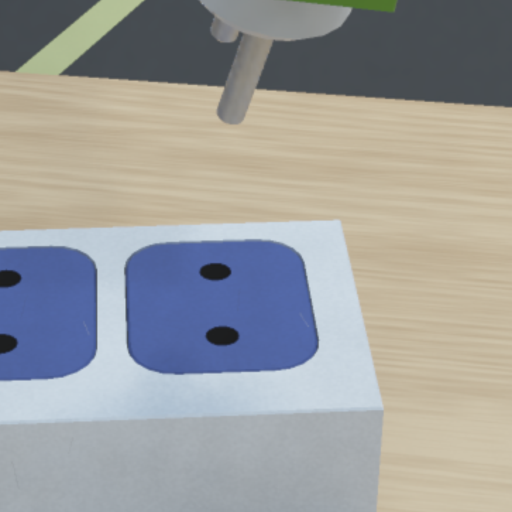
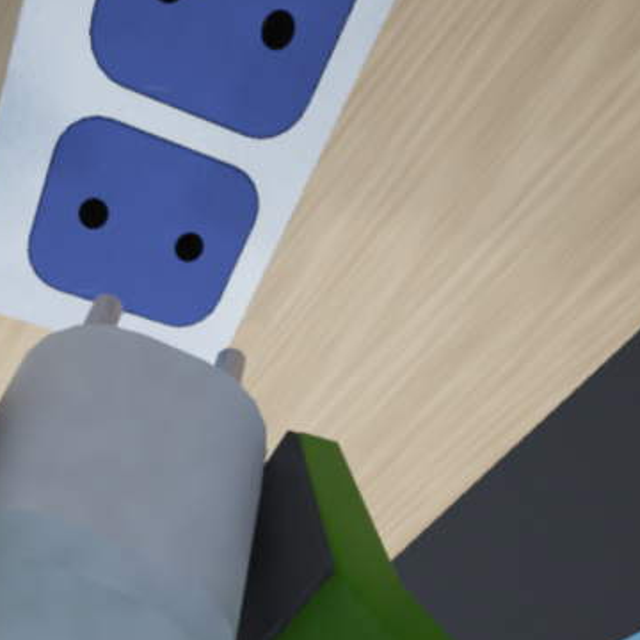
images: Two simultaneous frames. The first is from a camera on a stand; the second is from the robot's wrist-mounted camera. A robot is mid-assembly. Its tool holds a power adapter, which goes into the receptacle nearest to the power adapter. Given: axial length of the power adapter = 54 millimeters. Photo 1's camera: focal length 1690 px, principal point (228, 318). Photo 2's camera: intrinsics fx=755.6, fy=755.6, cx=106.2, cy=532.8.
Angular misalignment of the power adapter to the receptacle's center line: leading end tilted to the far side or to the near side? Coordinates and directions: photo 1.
far side
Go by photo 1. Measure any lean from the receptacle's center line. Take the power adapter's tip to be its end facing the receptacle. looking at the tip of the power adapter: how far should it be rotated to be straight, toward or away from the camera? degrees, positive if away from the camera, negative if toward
-13°
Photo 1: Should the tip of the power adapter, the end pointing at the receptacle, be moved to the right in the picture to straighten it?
Yes
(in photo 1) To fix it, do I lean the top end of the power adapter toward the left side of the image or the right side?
Left side
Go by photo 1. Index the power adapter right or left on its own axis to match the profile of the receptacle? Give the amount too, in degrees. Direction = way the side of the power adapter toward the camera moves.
left, 1°
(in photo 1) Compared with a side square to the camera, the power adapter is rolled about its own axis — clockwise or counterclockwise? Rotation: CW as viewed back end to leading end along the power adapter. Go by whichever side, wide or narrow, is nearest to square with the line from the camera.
counterclockwise
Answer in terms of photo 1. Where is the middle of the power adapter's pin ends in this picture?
(226, 75)
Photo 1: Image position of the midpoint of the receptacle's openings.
(218, 302)
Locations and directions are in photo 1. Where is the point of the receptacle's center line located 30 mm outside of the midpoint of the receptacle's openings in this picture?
(219, 146)
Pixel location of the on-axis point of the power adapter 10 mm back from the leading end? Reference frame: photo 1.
(243, 25)
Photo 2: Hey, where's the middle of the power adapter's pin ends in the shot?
(170, 332)
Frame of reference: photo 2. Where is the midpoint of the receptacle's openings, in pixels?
(142, 230)
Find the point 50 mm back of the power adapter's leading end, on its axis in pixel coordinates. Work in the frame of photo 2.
(73, 606)
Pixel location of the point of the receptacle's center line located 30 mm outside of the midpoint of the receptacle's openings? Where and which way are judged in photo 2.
(160, 292)
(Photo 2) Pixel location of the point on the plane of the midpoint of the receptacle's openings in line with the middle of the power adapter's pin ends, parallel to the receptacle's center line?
(142, 237)
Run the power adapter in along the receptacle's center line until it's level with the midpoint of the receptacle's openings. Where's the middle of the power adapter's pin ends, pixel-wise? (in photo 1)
(225, 300)
